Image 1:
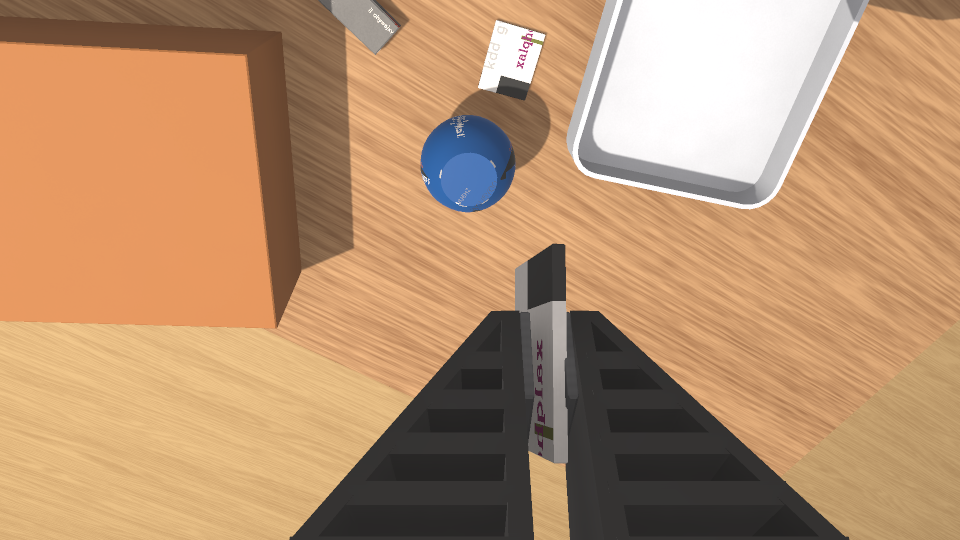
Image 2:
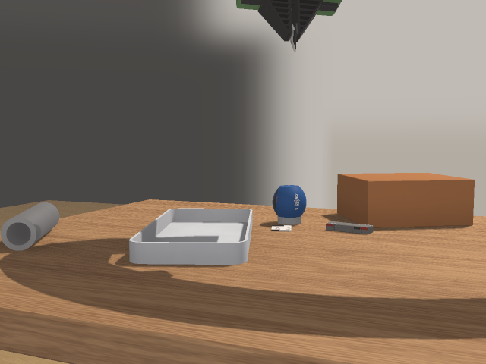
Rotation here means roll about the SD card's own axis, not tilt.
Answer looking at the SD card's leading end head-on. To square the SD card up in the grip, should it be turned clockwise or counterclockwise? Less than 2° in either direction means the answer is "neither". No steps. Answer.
clockwise
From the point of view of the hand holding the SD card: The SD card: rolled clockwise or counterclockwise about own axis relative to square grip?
clockwise
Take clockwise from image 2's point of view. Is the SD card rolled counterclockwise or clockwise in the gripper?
counterclockwise
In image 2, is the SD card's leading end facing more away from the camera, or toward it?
toward
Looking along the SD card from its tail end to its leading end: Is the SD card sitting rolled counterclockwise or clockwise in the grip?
clockwise
